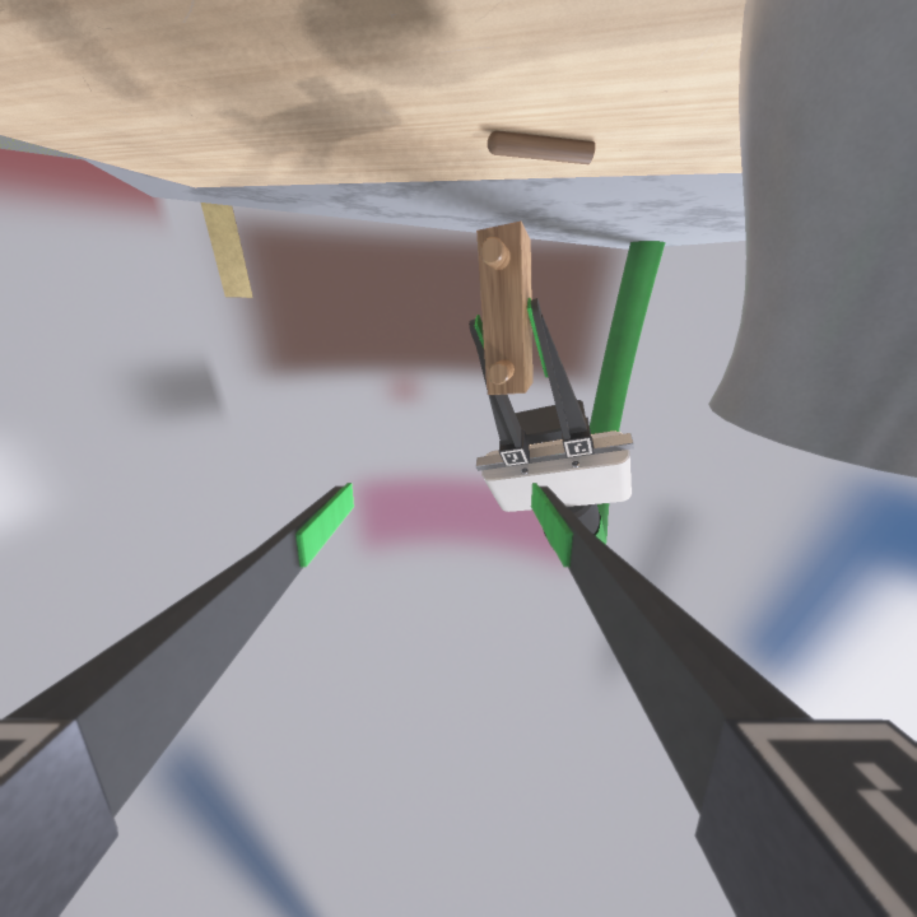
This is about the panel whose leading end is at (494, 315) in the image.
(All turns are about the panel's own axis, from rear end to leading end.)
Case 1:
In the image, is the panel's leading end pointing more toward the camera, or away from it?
Toward

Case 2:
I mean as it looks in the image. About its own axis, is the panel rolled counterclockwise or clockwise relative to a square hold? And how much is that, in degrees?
11 degrees clockwise
